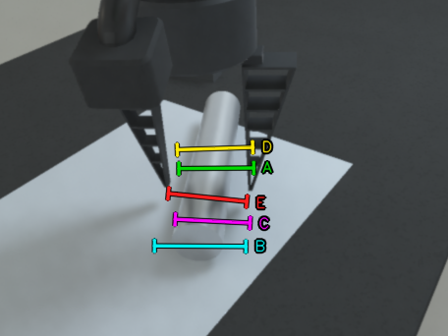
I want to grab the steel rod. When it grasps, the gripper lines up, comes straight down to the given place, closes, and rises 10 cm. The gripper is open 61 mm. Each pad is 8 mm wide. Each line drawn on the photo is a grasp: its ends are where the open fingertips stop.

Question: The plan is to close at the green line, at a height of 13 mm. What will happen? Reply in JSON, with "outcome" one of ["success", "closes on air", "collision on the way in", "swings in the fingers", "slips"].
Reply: {"outcome": "success"}
